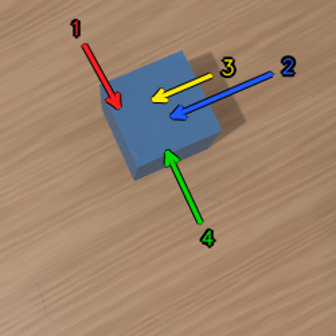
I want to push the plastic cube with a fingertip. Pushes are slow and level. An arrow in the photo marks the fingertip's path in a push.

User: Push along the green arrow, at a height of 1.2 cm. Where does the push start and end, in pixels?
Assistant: From (200, 221) to (167, 152)

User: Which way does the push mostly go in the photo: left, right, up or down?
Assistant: up

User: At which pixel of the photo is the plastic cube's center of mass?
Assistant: (157, 118)

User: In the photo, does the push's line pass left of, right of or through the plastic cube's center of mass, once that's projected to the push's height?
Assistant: Through it

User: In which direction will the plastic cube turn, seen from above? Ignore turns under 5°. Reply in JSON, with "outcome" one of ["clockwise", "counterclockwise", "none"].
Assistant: {"outcome": "none"}
